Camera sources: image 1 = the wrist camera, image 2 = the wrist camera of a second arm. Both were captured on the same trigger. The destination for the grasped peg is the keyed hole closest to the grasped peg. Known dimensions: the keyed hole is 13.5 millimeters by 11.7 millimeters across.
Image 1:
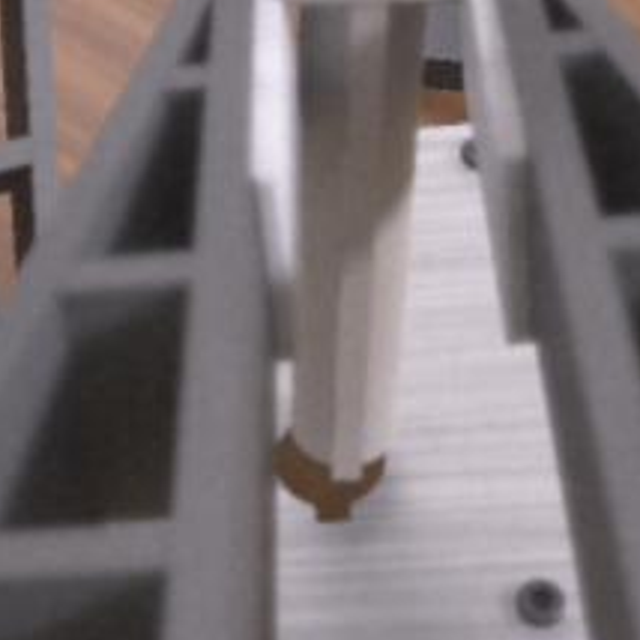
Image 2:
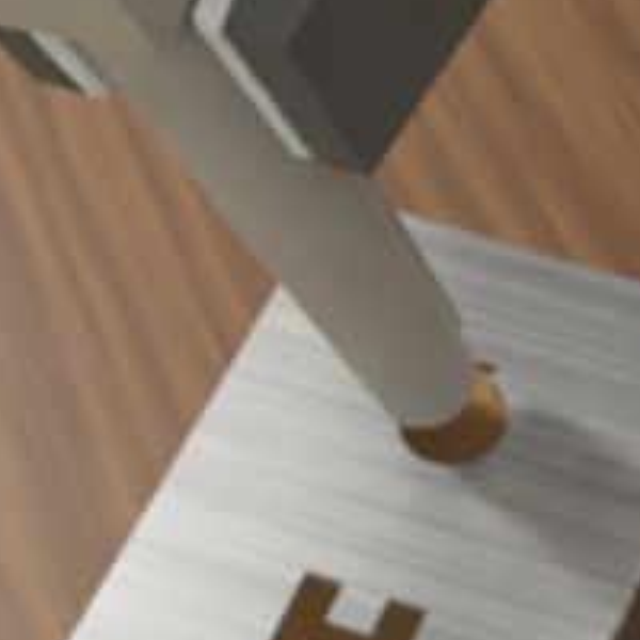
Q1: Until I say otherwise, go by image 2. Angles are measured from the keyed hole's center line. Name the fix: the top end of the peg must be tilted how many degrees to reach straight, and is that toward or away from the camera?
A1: 4 degrees away from the camera
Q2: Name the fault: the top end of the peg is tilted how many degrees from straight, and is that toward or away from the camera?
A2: 4 degrees toward the camera
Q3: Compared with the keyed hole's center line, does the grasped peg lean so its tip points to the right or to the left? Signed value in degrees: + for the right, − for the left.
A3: 11
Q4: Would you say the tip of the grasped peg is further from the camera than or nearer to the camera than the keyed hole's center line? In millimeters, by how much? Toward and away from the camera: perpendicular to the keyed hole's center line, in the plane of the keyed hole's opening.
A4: further, 1.1 mm
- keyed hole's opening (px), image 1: (329, 458)
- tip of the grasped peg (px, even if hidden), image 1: (343, 428)
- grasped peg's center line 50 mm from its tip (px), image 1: (361, 36)
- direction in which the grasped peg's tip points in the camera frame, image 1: [0.03, 0.78, 0.63]
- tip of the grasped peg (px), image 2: (428, 381)
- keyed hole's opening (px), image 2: (453, 417)
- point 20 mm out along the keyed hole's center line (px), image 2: (420, 298)
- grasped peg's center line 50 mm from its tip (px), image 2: (182, 40)
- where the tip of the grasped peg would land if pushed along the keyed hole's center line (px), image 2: (437, 412)
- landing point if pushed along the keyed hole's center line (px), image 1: (347, 457)
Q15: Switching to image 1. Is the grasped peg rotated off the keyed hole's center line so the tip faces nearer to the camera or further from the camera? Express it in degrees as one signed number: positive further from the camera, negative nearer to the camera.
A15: -9
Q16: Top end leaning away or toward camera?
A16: away
